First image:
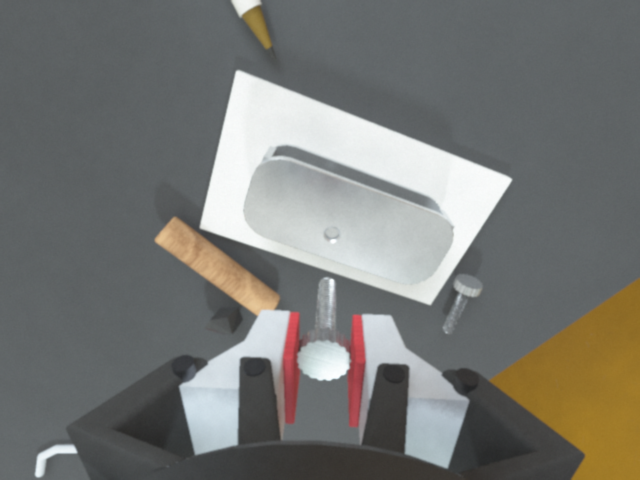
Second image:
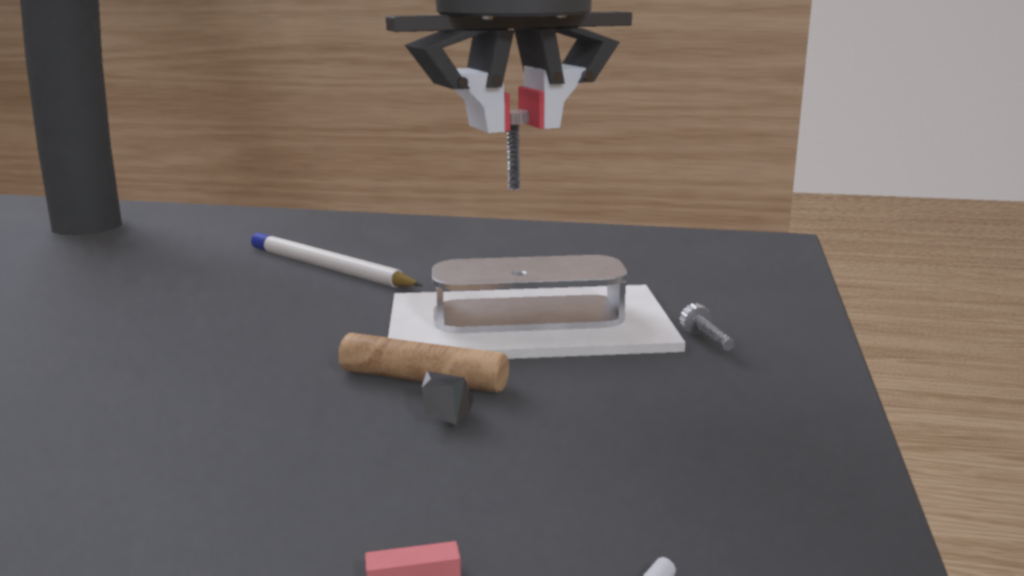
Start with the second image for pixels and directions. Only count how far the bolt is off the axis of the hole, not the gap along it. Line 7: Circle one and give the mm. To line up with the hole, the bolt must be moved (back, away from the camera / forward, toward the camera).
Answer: Forward, toward the camera, 0.9 mm
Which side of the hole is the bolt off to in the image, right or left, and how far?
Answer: Left, 1.6 mm
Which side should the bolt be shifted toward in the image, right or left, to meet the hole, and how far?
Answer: Right, 1.6 mm
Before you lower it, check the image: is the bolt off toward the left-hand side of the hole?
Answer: Yes
